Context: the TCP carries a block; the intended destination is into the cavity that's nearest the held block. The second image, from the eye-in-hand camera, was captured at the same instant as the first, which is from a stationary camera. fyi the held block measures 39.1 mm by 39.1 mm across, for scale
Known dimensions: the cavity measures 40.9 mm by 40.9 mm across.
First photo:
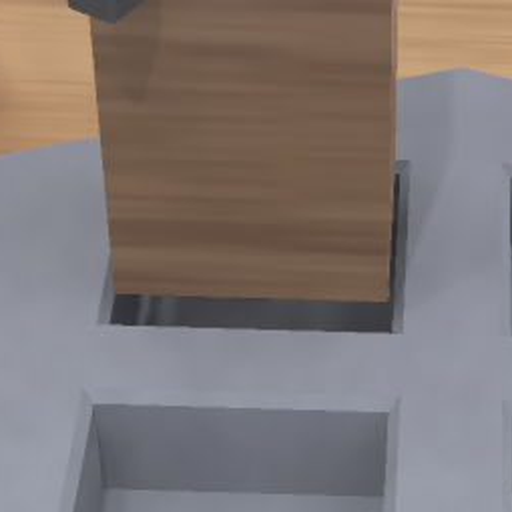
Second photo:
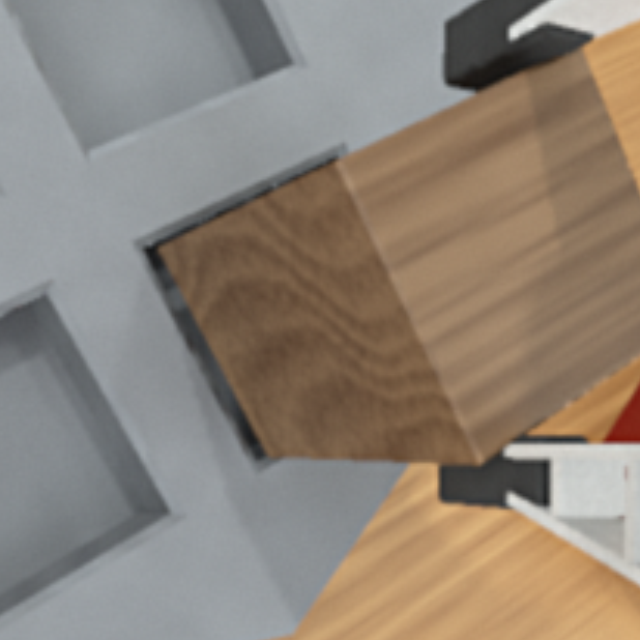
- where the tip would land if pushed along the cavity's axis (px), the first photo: (261, 237)
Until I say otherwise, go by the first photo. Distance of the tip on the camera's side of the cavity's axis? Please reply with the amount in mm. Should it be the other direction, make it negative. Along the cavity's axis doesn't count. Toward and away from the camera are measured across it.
-0.2
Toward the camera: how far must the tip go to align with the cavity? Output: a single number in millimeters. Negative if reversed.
0.2
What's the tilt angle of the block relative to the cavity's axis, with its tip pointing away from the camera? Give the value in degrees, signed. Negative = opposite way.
0
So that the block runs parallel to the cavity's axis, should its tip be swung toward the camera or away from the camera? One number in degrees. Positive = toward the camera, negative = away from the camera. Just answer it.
0
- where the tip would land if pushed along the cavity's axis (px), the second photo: (301, 306)
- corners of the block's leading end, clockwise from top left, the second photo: (161, 250), (345, 161), (435, 352), (268, 452)
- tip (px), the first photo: (260, 221)
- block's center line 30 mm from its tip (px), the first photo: (255, 45)
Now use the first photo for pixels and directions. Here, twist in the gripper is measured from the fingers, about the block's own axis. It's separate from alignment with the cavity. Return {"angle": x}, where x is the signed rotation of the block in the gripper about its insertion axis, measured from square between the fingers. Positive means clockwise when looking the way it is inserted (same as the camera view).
{"angle": -30}
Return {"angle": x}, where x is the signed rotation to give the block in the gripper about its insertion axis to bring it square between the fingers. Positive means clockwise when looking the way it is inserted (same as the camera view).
{"angle": 30}
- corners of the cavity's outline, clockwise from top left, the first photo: (139, 157), (400, 165), (392, 326), (107, 318)
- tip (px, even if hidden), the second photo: (307, 304)
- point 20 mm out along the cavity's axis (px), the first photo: (256, 125)
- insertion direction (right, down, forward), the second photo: [-0.52, -0.01, 0.86]
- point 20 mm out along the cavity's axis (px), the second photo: (350, 292)
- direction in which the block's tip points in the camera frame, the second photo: [-0.52, -0.01, 0.86]
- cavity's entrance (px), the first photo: (260, 238)
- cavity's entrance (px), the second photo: (301, 305)
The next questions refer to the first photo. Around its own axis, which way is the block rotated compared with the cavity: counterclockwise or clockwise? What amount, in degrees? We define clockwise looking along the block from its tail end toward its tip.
0°
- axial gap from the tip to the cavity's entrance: 2.9 mm
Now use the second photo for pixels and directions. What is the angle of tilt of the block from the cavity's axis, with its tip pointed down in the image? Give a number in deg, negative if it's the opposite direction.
0
